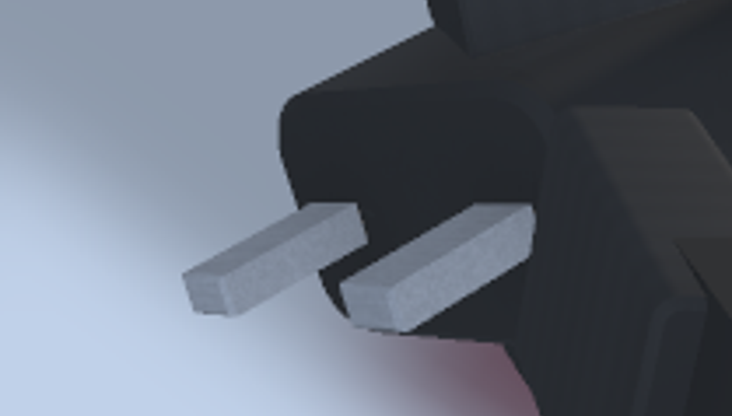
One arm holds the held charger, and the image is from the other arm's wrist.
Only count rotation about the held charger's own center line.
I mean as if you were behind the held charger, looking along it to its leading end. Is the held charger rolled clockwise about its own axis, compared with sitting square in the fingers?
yes
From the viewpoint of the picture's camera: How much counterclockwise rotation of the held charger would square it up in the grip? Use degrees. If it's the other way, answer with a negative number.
-5.4
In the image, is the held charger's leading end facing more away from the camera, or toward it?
toward
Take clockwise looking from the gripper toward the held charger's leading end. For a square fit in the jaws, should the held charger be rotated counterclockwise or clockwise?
counterclockwise
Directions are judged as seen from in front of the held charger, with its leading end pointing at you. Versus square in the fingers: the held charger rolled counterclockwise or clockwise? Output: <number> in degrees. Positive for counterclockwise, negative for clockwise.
5.4
